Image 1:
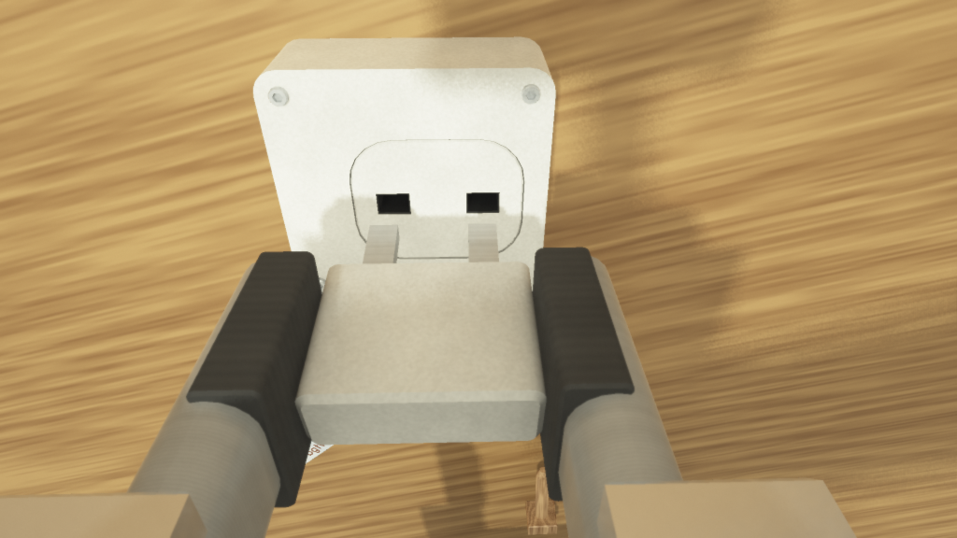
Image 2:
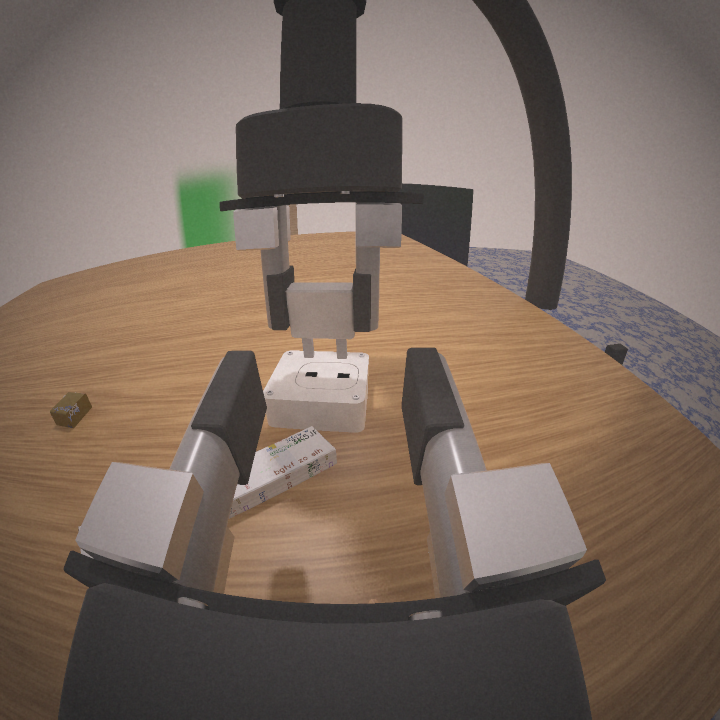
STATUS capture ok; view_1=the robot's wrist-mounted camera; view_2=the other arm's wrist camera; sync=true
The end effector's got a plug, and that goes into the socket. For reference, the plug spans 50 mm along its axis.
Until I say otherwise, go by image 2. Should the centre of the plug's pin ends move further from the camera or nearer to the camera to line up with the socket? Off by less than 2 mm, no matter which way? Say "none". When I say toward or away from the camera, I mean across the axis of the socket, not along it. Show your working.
Image 2: tip at [325, 357], socket at [327, 374]
Image 1: tip at [433, 229], socket at [438, 203]
Let g be the gap along the axis, d the offset away from image 2's camera, and s the offset to the right in image 2
s ≈ -0.4 mm
In image 2 it looks 11.8 mm out along the axis: 0.84 g + 0.54 d = 11.8
In image 1 it looks 6.0 mm out along the axis: 0.51 g - 0.82 d - 0.25 s = 6.0
Solving: g = 13.3 mm, d = 1.1 mm
Answer: none

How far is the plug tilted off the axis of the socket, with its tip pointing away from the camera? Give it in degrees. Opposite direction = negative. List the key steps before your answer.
Tip at [325, 357]
50 mm back along its center line: [320, 286]
If it were straight, that would be at [321, 283]
The difference has a component of 2.2 px nearer to the camera
At about 0.48 px/mm, that's 2.2 / 0.48 = 4.6 mm
Its rear end leans asin(4.6 / 50) = 5° that way, so its tip points further from the camera
Answer: +5

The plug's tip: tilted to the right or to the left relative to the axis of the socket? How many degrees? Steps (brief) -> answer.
Tip at [325, 357]
50 mm back along its center line: [320, 286]
If it were straight, that would be at [321, 283]
The difference has a component of 1.5 px to the left
At about 1.7 px/mm, that's 1.5 / 1.7 = 0.9 mm
Its rear end leans asin(0.9 / 50) = 1° that way, so its tip points to the right
Answer: 1 degree right
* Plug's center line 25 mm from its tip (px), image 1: [429, 309]
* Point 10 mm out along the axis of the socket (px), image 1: [436, 225]
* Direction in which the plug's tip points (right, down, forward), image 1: [-0.02, -0.67, 0.74]
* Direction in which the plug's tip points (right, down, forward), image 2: [0.01, 0.82, 0.58]
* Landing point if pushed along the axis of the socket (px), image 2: [326, 374]
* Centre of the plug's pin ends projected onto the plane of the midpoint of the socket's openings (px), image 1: [435, 200]
